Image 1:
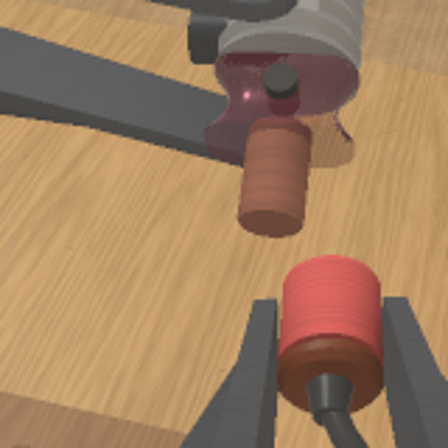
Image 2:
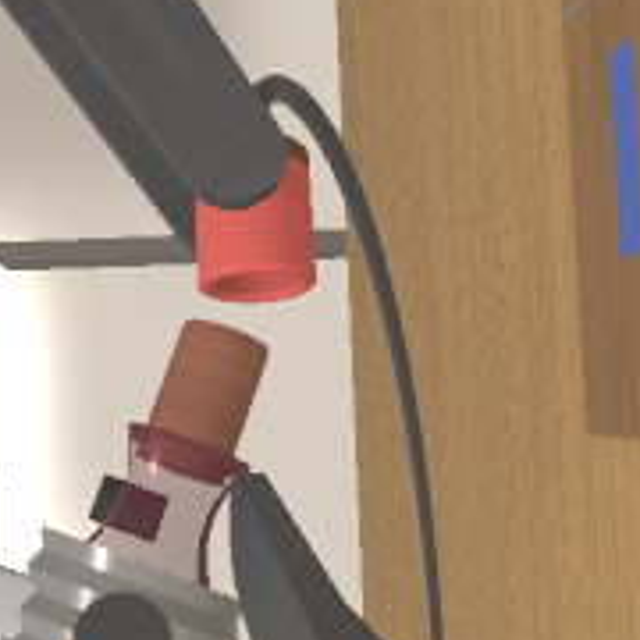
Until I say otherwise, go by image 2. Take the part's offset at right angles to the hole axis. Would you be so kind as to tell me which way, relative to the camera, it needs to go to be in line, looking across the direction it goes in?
Away from the camera
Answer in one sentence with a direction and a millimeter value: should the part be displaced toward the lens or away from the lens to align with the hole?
It should be displaced 13.2 mm away from the lens.
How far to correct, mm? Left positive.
-4.9 mm
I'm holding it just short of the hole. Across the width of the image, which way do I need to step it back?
To the right.
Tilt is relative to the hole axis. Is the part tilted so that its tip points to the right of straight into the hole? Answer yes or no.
yes
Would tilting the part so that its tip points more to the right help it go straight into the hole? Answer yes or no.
no
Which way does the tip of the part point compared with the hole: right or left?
Right
